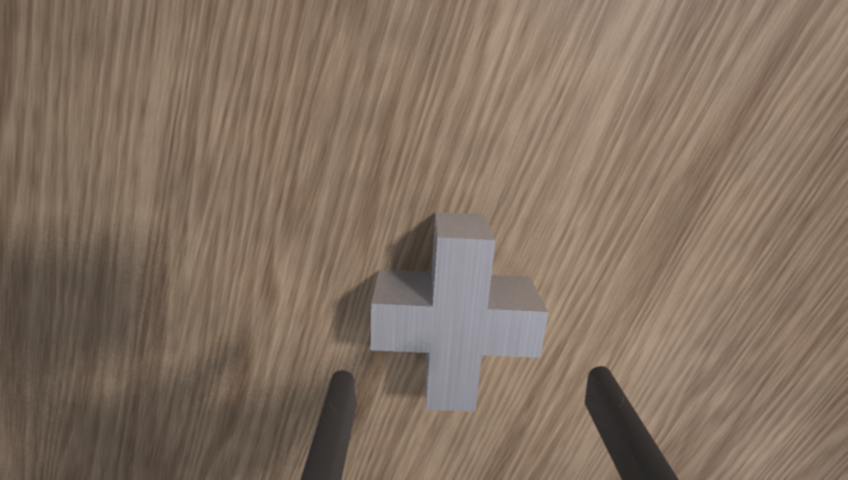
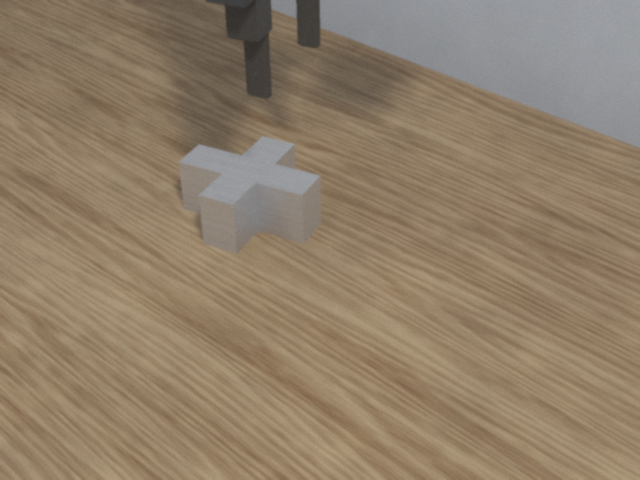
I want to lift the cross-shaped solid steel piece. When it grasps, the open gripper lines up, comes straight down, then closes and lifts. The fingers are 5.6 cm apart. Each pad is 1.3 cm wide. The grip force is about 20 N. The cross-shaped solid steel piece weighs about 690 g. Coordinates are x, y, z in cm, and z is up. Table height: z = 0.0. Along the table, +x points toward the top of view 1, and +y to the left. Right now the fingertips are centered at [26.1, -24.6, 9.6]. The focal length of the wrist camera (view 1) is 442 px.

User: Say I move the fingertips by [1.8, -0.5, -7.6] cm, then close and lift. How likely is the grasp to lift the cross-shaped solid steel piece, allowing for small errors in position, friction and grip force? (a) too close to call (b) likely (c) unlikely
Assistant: a

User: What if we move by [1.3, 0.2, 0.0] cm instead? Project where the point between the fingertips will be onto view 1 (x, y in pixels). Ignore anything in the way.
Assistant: [465, 340]

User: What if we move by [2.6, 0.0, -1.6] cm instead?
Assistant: [467, 262]
